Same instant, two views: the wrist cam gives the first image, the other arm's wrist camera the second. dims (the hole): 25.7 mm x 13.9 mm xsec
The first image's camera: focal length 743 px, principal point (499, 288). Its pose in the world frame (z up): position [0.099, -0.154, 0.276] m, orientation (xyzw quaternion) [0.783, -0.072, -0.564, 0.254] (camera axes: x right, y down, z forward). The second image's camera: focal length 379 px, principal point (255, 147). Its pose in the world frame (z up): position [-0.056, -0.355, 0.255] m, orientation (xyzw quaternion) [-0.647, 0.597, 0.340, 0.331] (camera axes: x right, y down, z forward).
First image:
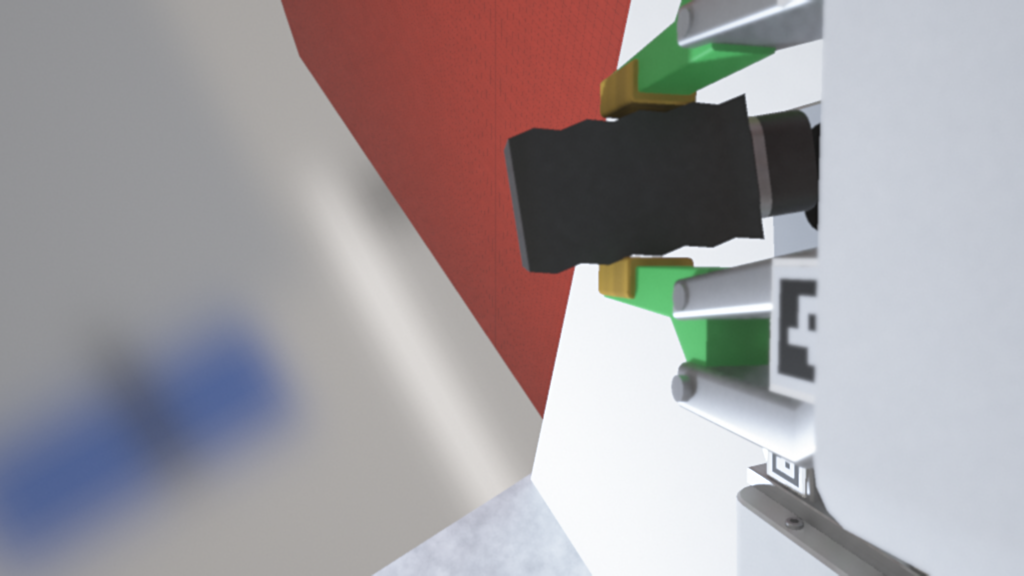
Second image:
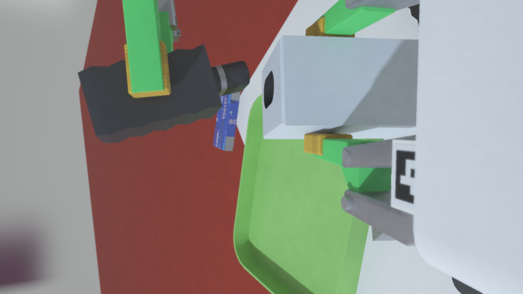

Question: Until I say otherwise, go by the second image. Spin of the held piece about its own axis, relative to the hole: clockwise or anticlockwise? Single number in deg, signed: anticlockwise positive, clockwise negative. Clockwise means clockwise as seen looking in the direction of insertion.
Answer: -1

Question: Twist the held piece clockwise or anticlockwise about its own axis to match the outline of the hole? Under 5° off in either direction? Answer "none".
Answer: none

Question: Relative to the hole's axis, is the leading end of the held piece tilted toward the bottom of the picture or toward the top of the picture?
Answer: Up

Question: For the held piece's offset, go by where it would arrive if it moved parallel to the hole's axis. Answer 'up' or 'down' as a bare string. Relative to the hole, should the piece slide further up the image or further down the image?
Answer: down

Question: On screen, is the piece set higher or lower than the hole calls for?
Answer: higher

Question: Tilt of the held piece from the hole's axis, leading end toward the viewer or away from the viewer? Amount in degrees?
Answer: 11° away

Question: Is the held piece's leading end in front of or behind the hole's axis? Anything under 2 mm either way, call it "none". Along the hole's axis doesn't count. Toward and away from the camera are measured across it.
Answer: Behind
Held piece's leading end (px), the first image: (804, 159)
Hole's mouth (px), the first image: (823, 177)
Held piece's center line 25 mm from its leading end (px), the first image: (693, 178)
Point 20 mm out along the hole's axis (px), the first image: (750, 178)
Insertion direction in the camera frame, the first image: [0.95, -0.06, 0.29]
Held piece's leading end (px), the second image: (242, 76)
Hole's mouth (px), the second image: (268, 90)
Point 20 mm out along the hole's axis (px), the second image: (223, 90)
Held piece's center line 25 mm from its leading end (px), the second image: (188, 88)
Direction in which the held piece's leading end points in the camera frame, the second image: [0.92, -0.27, 0.28]
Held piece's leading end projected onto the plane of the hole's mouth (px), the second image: (266, 76)
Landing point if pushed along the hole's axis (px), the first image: (845, 159)

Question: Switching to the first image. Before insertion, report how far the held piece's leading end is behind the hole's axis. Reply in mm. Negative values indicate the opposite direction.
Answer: -7

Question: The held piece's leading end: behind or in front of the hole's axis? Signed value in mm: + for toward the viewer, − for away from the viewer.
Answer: 7
